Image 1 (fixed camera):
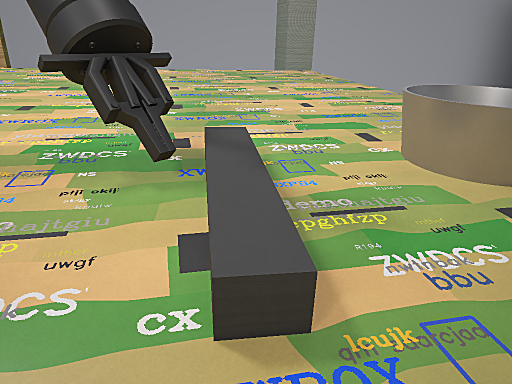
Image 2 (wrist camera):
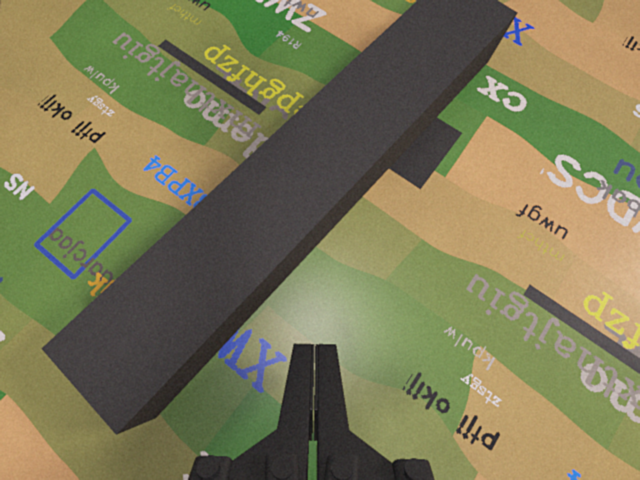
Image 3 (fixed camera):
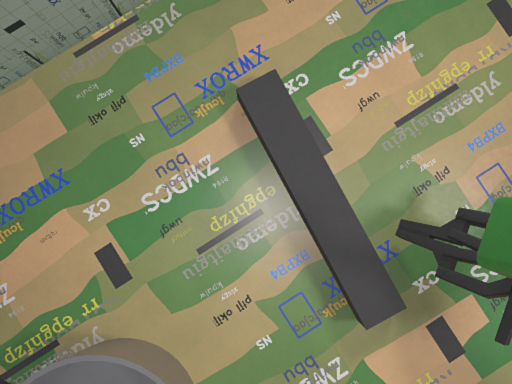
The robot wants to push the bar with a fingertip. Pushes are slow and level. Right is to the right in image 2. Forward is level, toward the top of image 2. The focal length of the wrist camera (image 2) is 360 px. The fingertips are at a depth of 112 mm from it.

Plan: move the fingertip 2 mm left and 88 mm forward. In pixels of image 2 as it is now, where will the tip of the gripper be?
(311, 115)

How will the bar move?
It slides, and turns clockwise by about 15° (seen from above).

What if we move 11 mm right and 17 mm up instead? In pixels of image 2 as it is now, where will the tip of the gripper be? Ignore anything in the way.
(357, 359)
